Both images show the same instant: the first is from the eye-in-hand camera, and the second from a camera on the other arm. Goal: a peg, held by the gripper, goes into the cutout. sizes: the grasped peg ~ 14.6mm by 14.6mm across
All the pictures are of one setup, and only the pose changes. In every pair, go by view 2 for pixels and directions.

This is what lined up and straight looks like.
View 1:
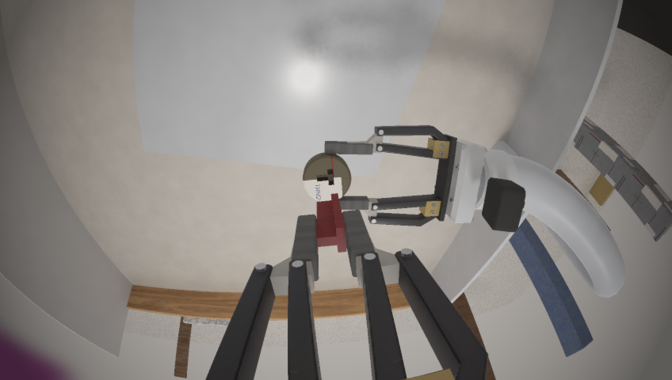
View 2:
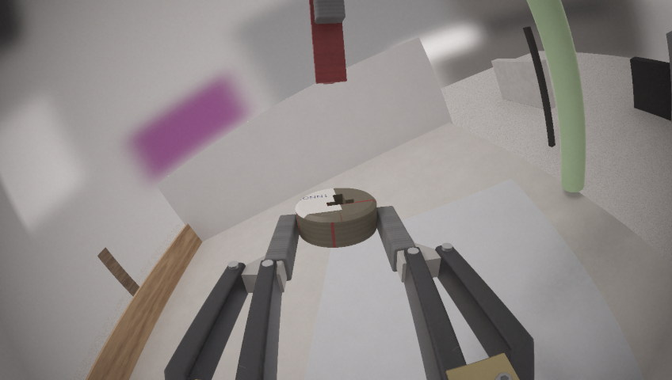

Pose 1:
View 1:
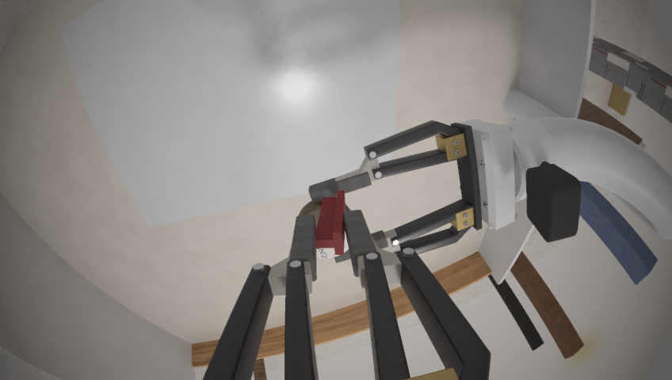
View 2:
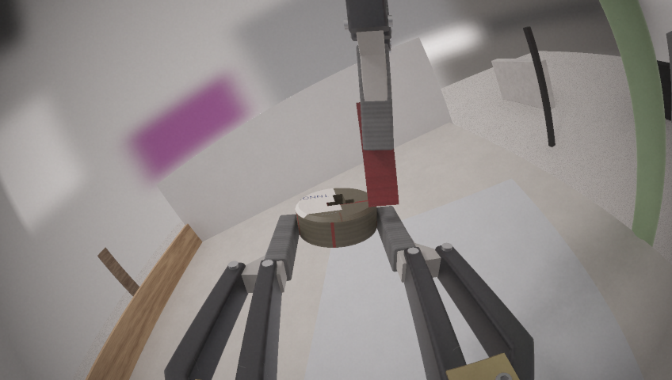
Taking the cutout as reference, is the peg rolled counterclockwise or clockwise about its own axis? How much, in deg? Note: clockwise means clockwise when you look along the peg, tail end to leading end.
19 deg clockwise
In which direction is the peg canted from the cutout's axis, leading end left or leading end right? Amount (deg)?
4 deg right
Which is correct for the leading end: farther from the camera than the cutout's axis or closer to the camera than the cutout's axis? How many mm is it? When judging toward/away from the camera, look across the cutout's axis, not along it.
12.9 mm closer
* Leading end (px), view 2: [384, 201]
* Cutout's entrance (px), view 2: [339, 199]
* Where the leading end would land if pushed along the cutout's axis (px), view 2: [384, 206]

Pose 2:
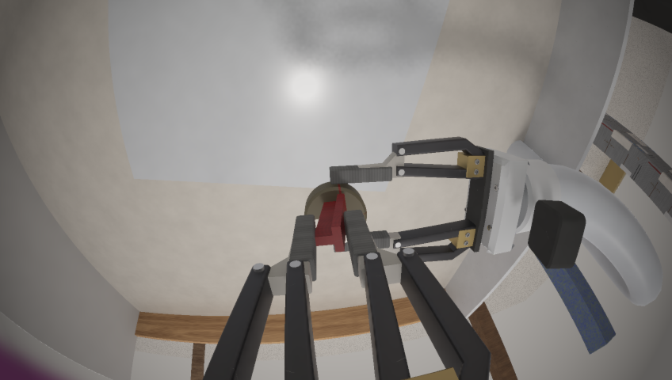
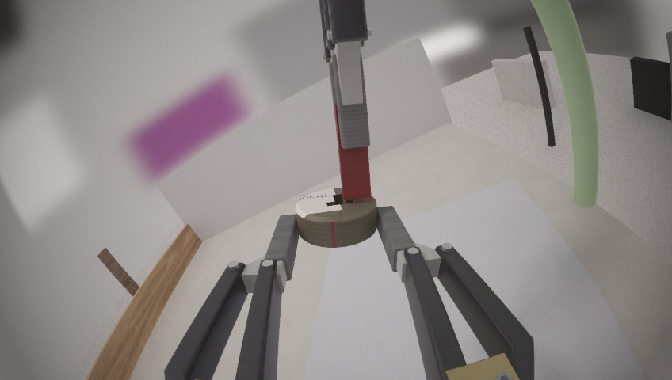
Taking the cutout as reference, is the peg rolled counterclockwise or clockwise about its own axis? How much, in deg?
0 deg
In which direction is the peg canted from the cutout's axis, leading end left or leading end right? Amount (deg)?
1 deg right
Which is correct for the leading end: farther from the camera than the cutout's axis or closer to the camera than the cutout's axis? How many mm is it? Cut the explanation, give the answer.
1.1 mm closer
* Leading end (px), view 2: [354, 195]
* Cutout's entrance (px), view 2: [339, 199]
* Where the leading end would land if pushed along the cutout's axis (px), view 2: [355, 198]

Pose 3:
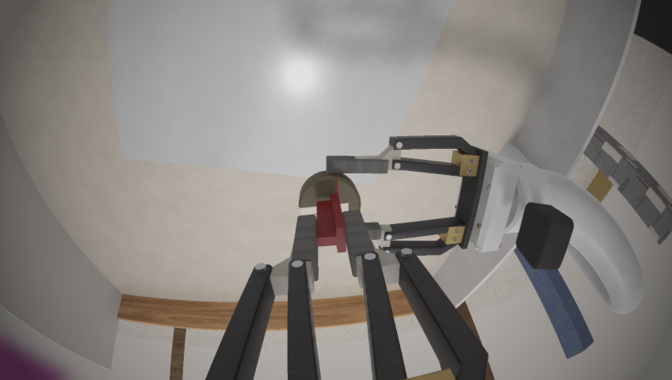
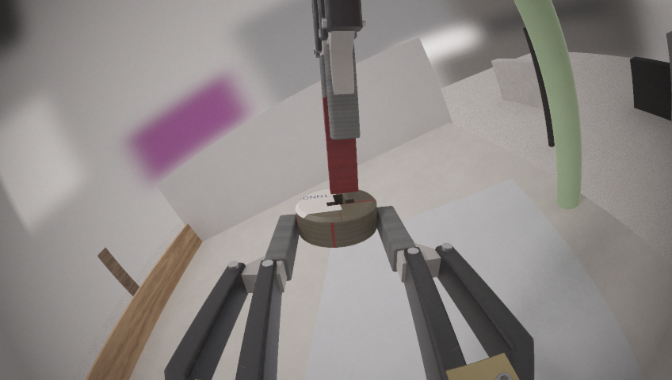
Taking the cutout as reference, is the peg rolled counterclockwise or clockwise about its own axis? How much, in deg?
2 deg clockwise
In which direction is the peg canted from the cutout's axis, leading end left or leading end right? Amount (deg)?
0 deg
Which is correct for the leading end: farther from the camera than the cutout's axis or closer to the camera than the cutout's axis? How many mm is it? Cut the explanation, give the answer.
0.5 mm farther
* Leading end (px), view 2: [342, 188]
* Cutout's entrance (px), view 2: [339, 199]
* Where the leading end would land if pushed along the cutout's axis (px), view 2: [343, 198]

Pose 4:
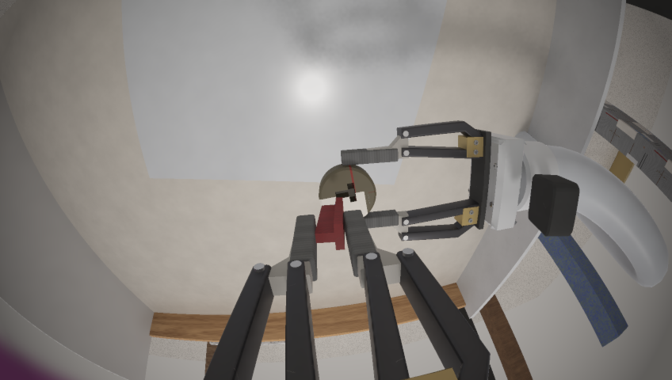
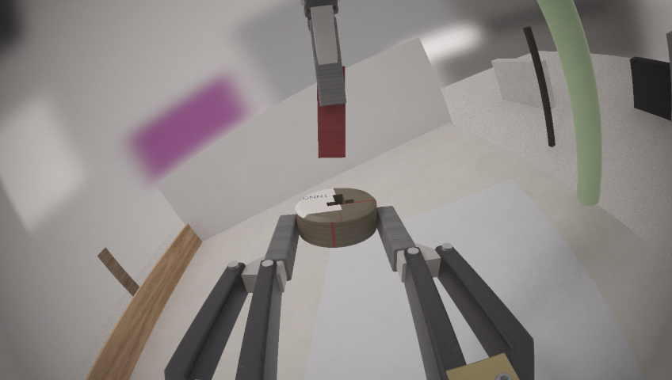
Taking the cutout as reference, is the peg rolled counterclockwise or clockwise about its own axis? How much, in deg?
6 deg clockwise
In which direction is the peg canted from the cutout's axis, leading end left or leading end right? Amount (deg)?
4 deg left
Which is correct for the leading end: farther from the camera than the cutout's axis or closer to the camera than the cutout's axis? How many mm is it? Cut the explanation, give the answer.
10.4 mm farther
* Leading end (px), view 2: [331, 155]
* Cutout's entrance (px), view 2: [339, 199]
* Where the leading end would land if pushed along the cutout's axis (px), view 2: [334, 192]

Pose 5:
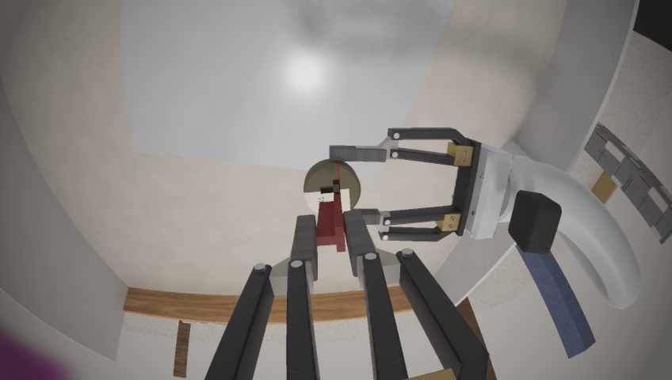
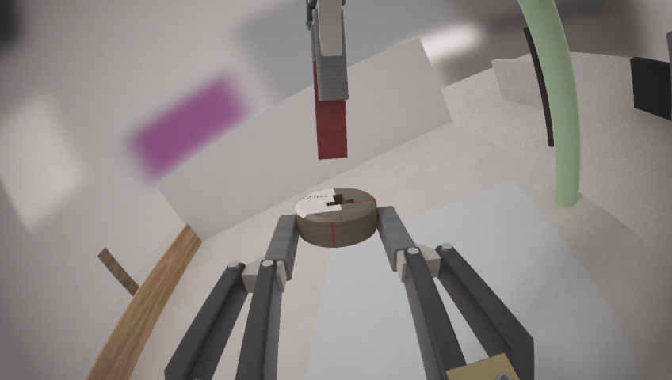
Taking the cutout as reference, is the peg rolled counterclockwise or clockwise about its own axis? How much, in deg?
0 deg
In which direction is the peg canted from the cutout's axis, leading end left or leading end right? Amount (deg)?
2 deg left
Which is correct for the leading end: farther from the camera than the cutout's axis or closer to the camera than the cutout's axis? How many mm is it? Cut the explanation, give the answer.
0.9 mm farther
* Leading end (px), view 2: [331, 156]
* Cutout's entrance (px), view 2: [339, 199]
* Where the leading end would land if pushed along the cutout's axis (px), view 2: [335, 198]
